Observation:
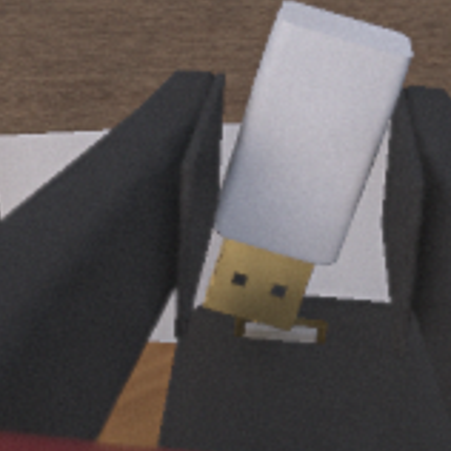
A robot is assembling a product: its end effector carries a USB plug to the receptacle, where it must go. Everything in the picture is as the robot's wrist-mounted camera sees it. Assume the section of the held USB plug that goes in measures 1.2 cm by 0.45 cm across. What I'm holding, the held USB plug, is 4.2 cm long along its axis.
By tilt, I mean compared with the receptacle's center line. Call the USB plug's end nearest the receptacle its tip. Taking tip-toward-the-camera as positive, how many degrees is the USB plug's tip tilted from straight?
8 degrees
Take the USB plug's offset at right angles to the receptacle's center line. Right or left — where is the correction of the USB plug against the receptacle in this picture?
Right
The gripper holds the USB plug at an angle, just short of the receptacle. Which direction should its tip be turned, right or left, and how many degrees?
Right, 14 degrees
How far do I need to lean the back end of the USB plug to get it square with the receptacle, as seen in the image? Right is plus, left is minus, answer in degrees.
-14°
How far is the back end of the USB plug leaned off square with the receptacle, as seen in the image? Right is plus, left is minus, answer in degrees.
14°
